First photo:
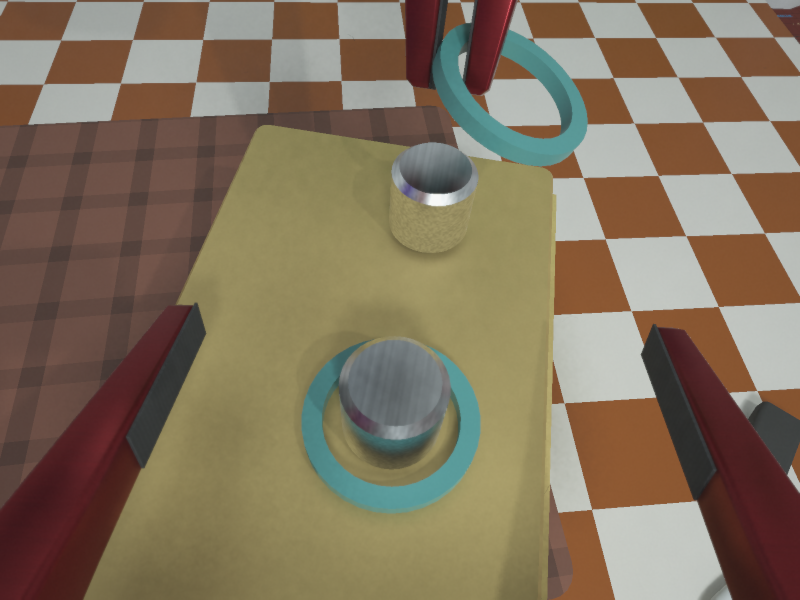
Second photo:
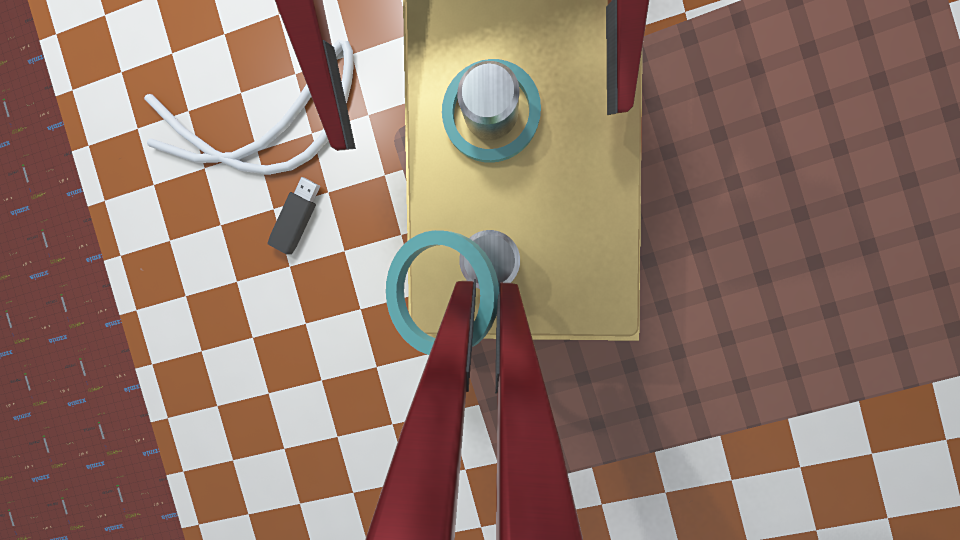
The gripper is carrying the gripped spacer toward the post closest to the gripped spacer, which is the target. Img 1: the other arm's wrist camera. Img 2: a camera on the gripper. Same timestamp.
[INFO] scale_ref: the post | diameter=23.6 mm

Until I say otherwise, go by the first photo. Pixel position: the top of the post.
(435, 167)

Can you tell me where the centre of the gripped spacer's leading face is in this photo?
(507, 99)

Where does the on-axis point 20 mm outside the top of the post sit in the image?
(444, 105)

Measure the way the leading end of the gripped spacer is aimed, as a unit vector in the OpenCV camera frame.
[-0.39, 0.44, 0.81]

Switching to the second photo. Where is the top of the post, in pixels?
(489, 260)

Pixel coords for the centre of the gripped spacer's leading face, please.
(442, 292)

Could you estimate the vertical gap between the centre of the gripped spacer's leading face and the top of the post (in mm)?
17

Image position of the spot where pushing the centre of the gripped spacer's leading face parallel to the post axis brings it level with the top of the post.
(450, 288)

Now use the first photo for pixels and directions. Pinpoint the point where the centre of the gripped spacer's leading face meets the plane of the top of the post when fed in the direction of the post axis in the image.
(494, 149)

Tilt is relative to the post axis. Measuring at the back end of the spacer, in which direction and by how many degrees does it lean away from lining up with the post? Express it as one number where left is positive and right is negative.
-21°

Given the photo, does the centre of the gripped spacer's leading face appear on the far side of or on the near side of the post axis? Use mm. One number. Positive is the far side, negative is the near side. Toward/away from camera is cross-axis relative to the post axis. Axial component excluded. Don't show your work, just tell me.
11
